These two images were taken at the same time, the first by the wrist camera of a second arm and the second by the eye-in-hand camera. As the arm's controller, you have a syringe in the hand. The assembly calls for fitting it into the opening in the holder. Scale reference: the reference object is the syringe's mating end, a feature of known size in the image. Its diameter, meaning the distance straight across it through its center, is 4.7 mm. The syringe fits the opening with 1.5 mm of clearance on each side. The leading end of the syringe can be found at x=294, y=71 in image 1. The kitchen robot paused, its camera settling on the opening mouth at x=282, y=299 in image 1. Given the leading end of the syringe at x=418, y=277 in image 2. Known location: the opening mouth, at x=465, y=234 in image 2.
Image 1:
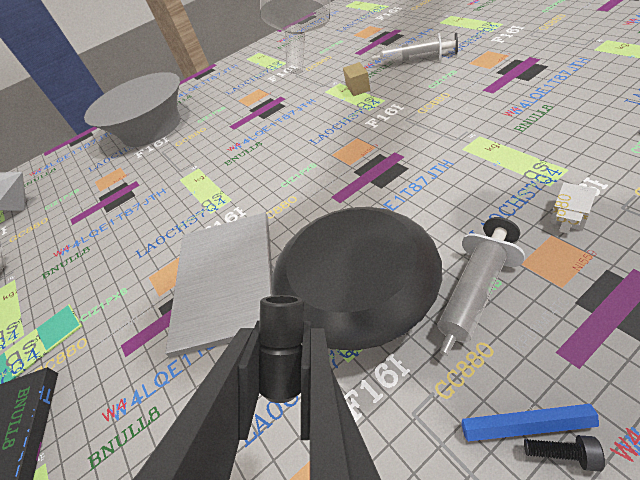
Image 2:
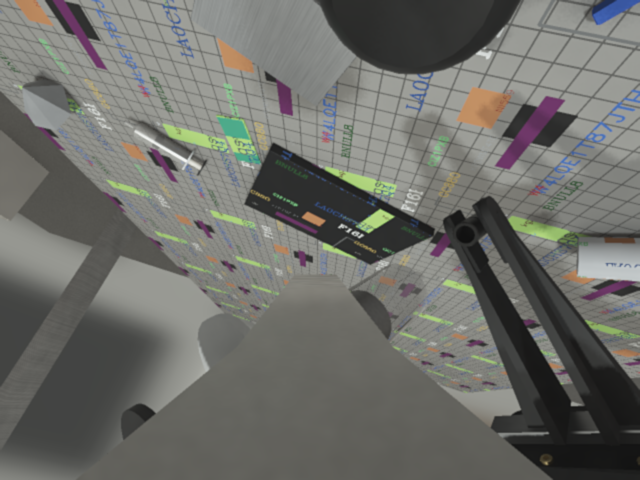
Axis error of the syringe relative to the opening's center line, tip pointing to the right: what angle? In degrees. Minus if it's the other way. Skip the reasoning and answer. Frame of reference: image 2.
0
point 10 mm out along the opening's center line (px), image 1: x=282, y=258
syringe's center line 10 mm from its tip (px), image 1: x=295, y=25
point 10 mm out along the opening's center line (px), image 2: x=457, y=240
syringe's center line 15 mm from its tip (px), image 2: x=395, y=295
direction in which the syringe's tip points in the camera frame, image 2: [0.63, -0.24, 0.74]
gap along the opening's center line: 53.1 mm
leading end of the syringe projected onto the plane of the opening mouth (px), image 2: x=471, y=235
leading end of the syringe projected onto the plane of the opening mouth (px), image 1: x=290, y=301
